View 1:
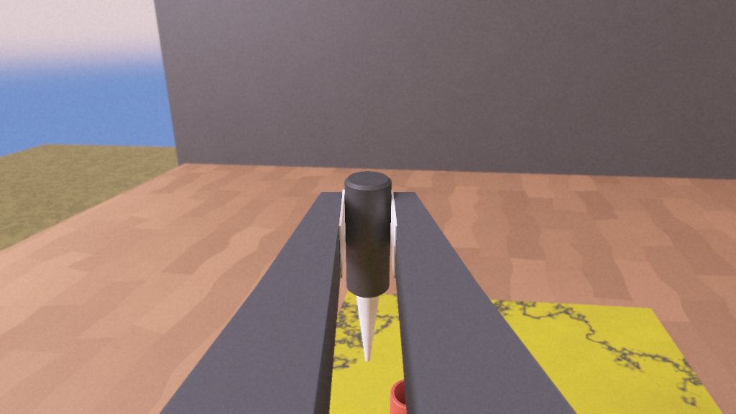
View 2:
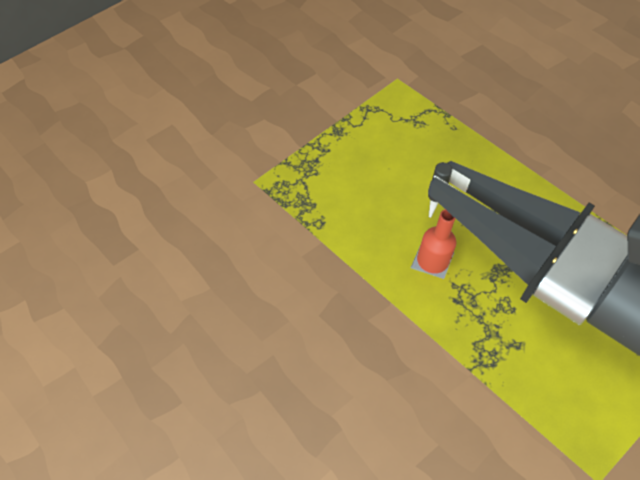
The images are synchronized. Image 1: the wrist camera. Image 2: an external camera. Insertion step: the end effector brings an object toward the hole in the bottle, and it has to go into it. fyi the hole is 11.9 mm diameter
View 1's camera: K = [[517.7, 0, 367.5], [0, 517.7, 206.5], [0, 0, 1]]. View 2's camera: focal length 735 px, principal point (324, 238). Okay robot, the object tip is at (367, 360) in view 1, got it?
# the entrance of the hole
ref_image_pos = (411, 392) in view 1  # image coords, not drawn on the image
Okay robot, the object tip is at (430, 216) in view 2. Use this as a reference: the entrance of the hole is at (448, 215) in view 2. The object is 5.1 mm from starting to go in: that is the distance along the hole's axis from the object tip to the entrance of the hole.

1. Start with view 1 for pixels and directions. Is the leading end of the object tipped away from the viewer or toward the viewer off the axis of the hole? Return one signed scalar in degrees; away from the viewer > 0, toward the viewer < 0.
0
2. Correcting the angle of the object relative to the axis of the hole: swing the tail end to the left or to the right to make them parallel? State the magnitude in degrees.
0 degrees
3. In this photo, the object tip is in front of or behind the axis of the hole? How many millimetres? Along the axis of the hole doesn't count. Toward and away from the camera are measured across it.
9.8 mm behind
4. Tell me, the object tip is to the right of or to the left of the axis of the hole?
Left
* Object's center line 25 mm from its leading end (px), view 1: (367, 301)
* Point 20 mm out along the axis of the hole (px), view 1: (413, 346)
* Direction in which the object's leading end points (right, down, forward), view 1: [0.00, 0.91, 0.41]
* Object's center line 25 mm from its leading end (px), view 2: (434, 200)
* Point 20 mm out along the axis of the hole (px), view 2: (452, 202)
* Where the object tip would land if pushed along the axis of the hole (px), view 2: (429, 219)
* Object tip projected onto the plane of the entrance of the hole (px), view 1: (367, 371)
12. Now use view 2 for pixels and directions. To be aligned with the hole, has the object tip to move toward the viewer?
No
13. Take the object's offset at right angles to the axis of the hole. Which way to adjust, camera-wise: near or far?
Far.
